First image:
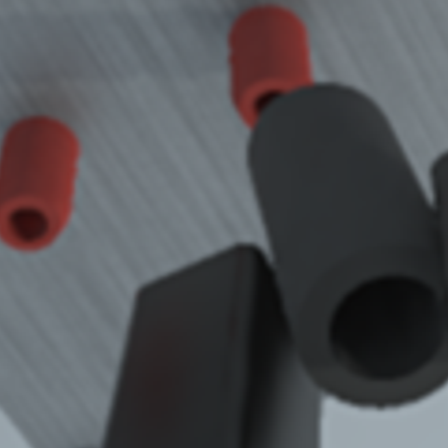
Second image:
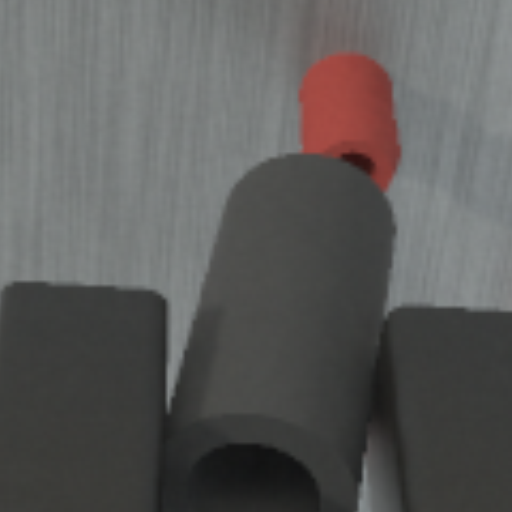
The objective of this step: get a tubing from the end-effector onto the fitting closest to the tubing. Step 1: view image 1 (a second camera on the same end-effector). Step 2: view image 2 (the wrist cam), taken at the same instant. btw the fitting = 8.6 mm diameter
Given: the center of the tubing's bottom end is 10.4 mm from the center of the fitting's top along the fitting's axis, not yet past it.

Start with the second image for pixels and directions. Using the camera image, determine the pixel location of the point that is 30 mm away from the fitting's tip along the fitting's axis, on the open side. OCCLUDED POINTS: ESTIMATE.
(369, 378)
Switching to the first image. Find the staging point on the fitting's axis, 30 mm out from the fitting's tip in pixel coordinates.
(288, 284)
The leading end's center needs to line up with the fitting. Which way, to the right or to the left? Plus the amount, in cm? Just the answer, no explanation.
0.4 cm left
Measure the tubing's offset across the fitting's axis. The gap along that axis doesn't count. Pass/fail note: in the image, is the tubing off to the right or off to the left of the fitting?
Off to the right
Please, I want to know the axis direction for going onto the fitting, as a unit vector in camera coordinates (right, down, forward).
[-0.05, -0.45, 0.89]
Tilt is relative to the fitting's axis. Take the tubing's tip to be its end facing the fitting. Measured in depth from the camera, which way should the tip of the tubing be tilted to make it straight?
Toward the camera
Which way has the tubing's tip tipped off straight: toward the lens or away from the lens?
Away from the lens, by 6°.
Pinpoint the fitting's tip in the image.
(273, 108)
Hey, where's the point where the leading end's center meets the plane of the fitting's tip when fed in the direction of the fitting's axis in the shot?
(313, 97)
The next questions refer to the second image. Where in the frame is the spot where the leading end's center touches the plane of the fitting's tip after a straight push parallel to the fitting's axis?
(306, 163)
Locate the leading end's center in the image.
(309, 225)
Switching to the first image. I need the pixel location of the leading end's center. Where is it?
(320, 150)
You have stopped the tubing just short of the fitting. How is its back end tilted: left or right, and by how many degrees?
Right, 6°
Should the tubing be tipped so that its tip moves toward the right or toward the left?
Its tip should move toward the right.
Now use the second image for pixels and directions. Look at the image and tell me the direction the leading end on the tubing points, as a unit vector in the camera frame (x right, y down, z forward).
[0.19, -0.60, 0.78]
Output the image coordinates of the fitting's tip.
(352, 174)
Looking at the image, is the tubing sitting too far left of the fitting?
Yes
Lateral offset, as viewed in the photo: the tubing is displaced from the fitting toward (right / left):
Left
